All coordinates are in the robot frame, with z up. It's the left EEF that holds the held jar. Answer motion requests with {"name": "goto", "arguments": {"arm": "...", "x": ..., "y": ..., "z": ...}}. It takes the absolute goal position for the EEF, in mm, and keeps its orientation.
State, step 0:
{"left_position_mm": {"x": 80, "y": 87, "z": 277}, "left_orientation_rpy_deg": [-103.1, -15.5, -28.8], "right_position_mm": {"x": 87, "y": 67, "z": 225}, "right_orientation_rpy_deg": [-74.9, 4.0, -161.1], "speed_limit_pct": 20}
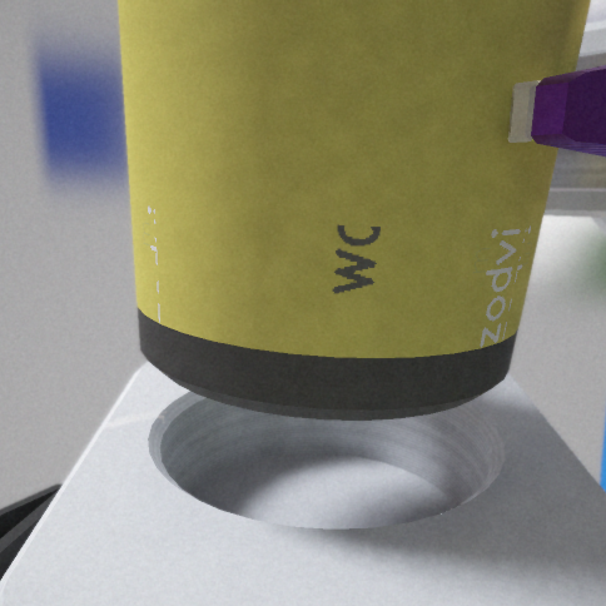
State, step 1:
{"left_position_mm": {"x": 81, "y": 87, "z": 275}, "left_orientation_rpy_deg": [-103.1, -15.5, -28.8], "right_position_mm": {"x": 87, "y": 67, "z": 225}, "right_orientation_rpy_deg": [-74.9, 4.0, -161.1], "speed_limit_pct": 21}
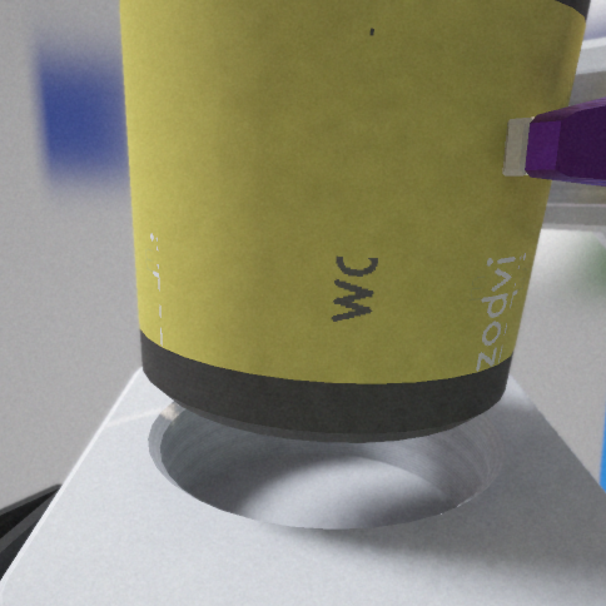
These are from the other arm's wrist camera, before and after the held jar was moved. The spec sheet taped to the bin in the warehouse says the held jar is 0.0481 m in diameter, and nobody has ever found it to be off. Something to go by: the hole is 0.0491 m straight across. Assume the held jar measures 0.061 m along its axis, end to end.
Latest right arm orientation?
[-74.9, 4.0, -161.1]

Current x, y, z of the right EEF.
{"x": 87, "y": 67, "z": 225}
